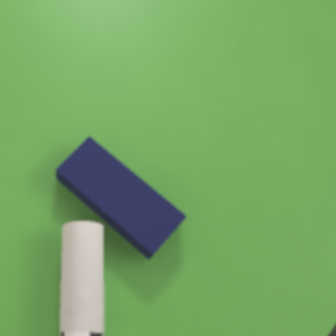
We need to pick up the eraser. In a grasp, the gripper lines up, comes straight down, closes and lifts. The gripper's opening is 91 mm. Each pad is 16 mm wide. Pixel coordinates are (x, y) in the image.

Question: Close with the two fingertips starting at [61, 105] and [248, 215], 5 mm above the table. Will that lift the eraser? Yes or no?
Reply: No
